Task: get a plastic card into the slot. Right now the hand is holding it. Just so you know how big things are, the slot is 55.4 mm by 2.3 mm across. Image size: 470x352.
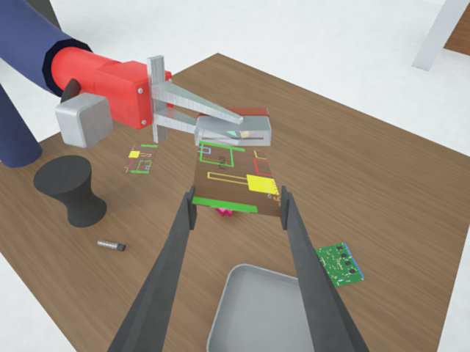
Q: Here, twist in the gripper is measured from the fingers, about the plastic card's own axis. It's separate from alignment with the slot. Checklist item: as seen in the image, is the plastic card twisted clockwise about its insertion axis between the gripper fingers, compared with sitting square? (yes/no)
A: Yes
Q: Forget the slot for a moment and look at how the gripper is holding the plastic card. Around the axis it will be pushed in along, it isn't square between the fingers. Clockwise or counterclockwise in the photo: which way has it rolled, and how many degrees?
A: clockwise, 13.1 degrees
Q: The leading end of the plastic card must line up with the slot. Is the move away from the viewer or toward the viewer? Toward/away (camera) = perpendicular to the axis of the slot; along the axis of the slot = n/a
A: Away
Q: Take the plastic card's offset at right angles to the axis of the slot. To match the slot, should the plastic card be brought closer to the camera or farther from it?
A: Farther
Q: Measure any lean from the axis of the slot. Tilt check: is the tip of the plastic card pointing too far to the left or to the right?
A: left
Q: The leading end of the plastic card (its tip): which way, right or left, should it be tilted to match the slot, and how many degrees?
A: Right, 3.6°
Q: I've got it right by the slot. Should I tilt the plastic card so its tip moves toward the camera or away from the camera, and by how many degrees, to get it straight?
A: Tip toward the camera, 3.6°
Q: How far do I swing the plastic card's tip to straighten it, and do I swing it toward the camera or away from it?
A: 3.6°, toward the camera
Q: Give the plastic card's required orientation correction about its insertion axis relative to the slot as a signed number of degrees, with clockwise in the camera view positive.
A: -13.2°
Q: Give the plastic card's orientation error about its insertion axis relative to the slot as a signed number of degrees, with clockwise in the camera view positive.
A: 13.2°
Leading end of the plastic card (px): [232, 147]
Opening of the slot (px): [232, 138]
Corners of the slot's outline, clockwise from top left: [201, 137], [263, 137], [263, 139], [202, 139]
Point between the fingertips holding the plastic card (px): [238, 200]
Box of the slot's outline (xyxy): [201, 137, 263, 139]
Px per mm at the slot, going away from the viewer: 1.0
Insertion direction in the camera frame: [0.00, -0.55, 0.84]
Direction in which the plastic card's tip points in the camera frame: [-0.07, -0.49, 0.87]
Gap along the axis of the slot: 25.0 mm
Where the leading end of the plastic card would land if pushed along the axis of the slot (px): [232, 134]
